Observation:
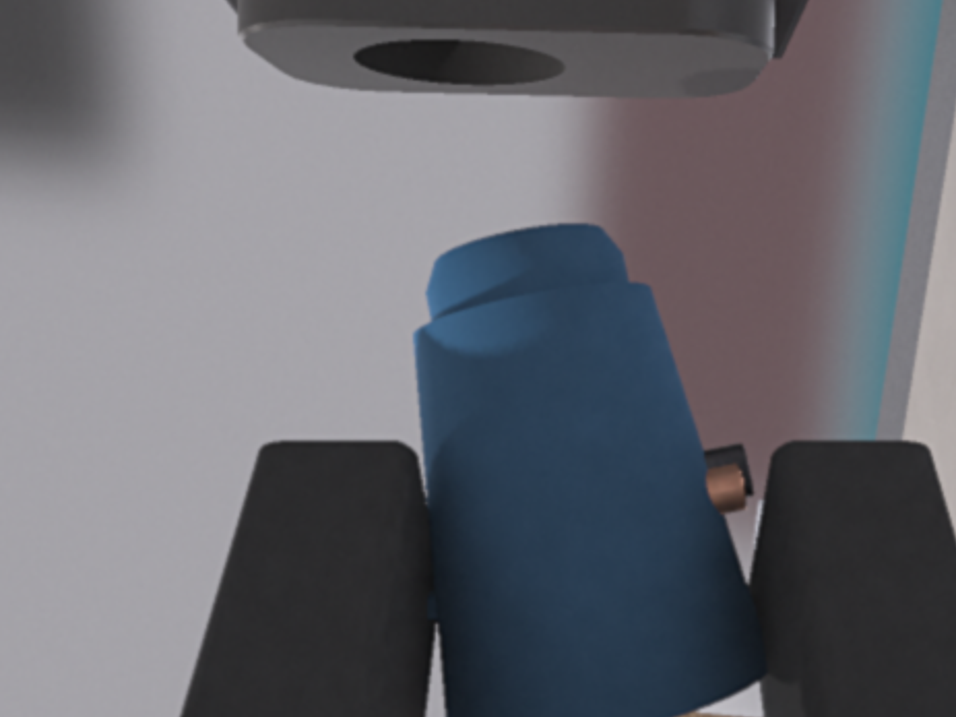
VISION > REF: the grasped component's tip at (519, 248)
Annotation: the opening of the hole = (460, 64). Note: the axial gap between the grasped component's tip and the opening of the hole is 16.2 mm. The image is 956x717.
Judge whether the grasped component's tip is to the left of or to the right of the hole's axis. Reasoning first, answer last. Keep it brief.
Tip at (519, 248), hole at (460, 64)
Gap along the axis ≈ 16.2 mm
Pushed straight in, it lands at (523, 62)
Its miss has a component of 62.4 px to the right
Scale that way ≈ 11.35 px/mm
Offset = 62.4 / 11.35 = 5.5 mm
=> right
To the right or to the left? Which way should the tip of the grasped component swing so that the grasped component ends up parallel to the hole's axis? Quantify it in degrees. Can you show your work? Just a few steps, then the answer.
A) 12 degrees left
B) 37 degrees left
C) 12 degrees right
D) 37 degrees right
Tip at (519, 248)
30 mm back along its center line: (587, 581)
If it were straight, that would be at (514, 578)
The difference has a component of 69.9 px to the right
At about 11.16 px/mm, that's 69.9 / 11.16 = 6.3 mm
Its tail end leans asin(6.3 / 30) = 12° that way, so its tip points to the left
=> C
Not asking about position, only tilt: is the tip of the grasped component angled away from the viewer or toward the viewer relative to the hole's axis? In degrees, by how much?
10 degrees away
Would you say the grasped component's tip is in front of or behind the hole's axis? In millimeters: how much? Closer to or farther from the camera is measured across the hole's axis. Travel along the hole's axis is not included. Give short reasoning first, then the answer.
Tip at (519, 248), hole at (460, 64)
Gap along the axis ≈ 16.2 mm
Pushed straight in, it lands at (523, 62)
Its miss has a component of 5.3 px toward the viewer
Scale that way ≈ 2.42 px/mm
Offset = 5.3 / 2.42 = 2.2 mm
=> 2.2 mm in front
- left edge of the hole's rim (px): (354, 59)
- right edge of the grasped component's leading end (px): (603, 233)
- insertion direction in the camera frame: [0.02, -1.00, -0.09]
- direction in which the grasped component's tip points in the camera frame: [-0.20, -0.98, 0.06]
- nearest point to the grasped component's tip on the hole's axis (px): (458, 247)
